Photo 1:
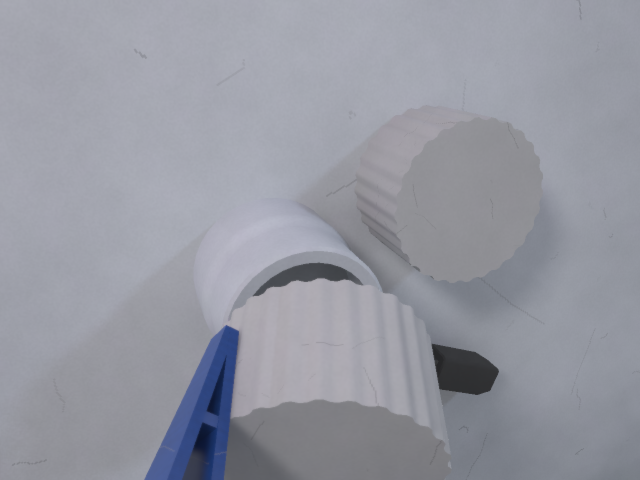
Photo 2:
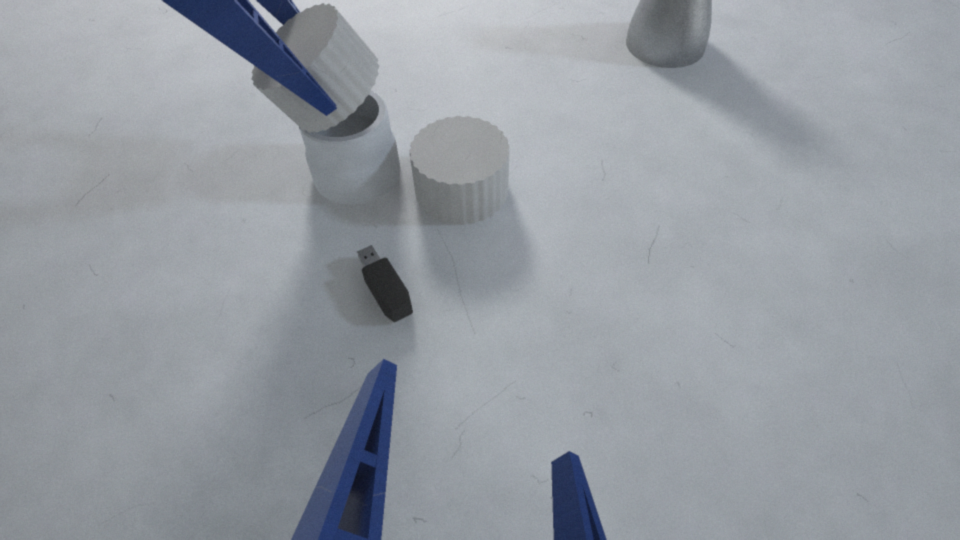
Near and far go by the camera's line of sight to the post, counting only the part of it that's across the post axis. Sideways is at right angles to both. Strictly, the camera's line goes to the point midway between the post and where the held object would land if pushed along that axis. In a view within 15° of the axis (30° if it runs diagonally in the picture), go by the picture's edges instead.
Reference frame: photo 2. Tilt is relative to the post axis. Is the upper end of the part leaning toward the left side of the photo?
Yes
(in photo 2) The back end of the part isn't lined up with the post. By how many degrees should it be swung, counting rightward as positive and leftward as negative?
+28°
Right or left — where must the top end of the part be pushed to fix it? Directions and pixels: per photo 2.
It must be pushed to the right.
